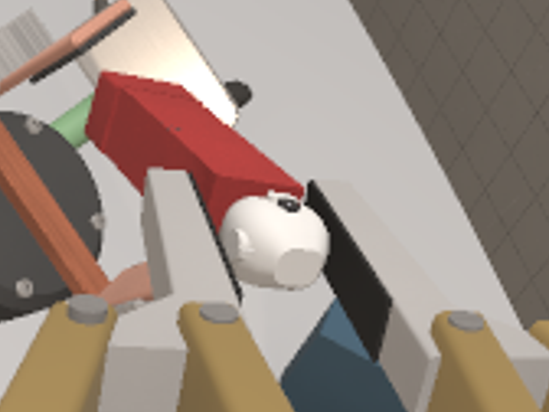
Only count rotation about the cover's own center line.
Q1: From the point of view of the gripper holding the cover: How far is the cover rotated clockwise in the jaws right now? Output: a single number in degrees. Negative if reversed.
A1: +10

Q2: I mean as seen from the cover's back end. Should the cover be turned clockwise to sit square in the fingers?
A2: no

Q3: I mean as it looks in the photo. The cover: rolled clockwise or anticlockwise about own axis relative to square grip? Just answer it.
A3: clockwise

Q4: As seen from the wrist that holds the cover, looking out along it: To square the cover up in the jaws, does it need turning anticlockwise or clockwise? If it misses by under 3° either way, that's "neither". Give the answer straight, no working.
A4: anticlockwise
